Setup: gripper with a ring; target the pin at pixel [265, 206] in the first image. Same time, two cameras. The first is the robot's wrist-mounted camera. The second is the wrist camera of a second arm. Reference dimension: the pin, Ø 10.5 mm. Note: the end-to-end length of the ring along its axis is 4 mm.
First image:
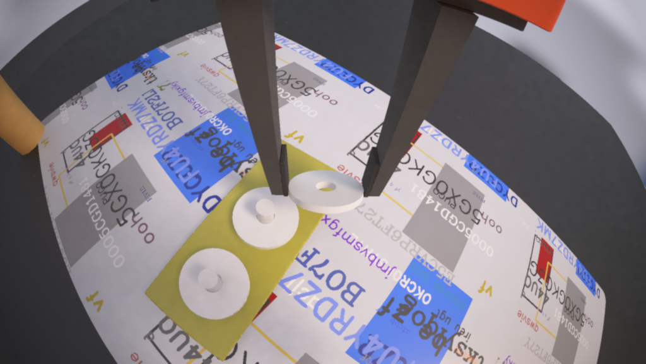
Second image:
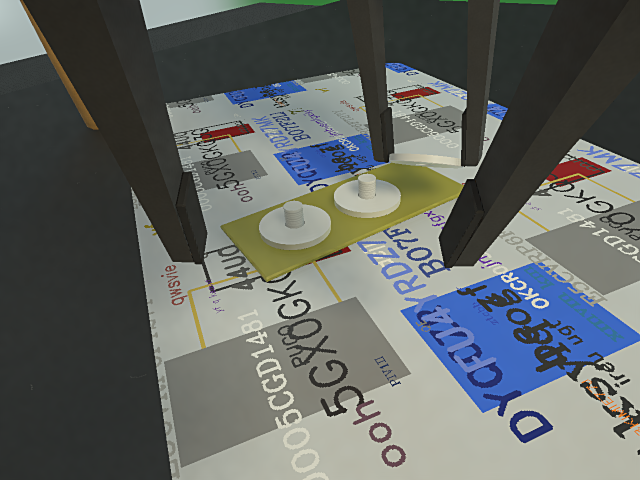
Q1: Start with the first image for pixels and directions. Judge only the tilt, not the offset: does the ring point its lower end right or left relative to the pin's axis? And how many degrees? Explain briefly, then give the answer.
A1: Lower end at (325, 192)
10 mm back along its center line: (326, 176)
If it were straight, that would be at (329, 183)
The difference has a component of 2.3 px left
At about 1.9 px/mm, that's 2.3 / 1.9 = 1.2 mm
Its upper end leans asin(1.2 / 10) = 7° that way, so its lower end points right
Answer: 7° right
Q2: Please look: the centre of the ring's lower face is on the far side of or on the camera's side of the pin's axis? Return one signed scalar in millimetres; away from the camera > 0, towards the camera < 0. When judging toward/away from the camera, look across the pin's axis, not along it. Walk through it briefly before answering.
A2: The first image: lower end at (325, 192), pin at (265, 206)
The second image: lower end at (425, 164), pin at (366, 177)
Let g be the gap along the axis, d the offset away from the first image's camera, and s the offset to the right in the first image
s ≈ 32.4 mm
In the first image it looks 5.5 mm out along the axis: 0.46 g + 0.86 d - 0.21 s = 5.5
In the second image it looks 6.8 mm out along the axis: 0.88 g + 0.42 d - 0.21 s = 6.8
Solving: g = 11.6 mm, d = 8.1 mm
Answer: 8.1
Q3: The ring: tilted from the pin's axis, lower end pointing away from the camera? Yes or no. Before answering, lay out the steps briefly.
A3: Lower end at (325, 192)
10 mm back along its center line: (326, 176)
If it were straight, that would be at (329, 183)
The difference has a component of 7.5 px away from the camera
At about 1.57 px/mm, that's 7.5 / 1.57 = 4.8 mm
Its upper end leans asin(4.8 / 10) = 29° that way, so its lower end points towards the camera
Answer: no
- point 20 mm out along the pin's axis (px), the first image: (263, 188)
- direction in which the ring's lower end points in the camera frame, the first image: [-0.06, 0.89, 0.46]
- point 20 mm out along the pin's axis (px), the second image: (366, 146)
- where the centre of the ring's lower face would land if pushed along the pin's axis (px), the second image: (423, 182)
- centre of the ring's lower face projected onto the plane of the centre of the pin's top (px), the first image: (322, 202)
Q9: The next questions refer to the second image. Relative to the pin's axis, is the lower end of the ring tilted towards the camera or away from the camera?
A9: towards
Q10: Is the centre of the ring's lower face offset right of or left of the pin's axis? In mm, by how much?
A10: 33.0 mm right
